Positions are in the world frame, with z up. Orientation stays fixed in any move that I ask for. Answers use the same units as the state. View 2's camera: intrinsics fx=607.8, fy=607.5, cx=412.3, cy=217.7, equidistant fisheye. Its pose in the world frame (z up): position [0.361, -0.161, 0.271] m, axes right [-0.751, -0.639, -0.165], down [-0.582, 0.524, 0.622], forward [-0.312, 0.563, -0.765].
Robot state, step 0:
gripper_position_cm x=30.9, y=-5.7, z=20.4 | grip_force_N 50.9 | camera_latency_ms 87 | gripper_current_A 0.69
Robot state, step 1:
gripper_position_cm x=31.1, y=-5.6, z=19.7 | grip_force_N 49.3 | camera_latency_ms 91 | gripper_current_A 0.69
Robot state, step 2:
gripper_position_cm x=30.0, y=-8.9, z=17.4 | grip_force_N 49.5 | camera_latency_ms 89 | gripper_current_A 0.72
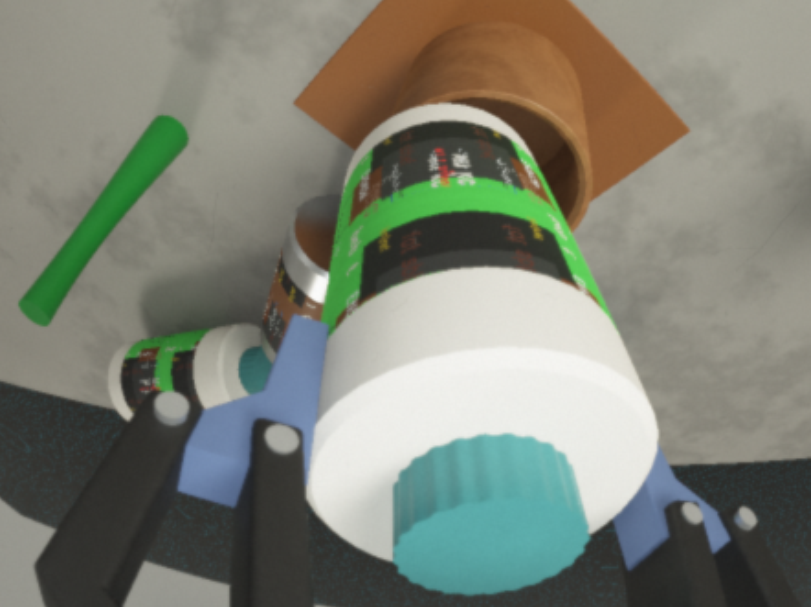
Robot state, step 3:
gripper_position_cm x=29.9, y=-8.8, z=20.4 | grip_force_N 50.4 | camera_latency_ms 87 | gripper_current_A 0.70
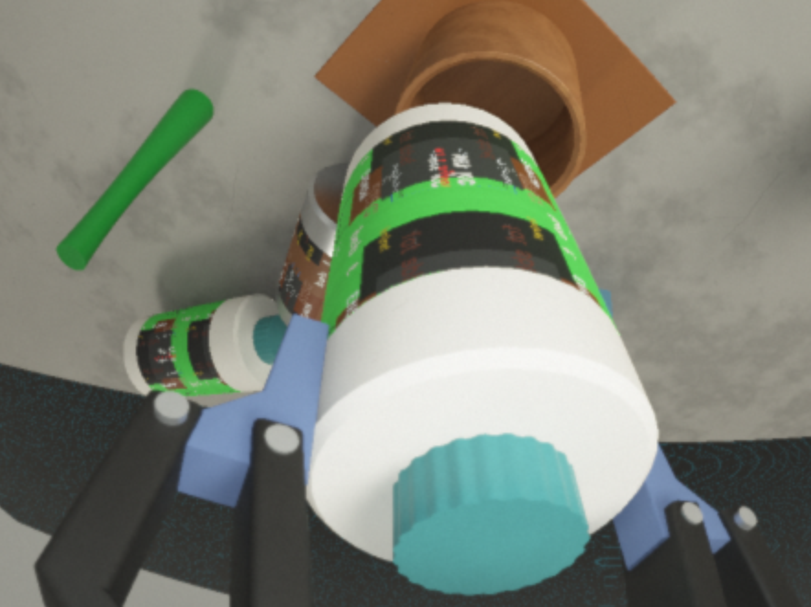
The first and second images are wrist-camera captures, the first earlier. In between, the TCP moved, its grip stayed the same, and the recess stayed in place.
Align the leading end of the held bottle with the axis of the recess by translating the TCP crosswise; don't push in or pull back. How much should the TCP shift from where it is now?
x=-1.1, y=-0.5, z=0.0

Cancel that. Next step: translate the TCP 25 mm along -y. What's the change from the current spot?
x=0.0, y=-2.5, z=0.0
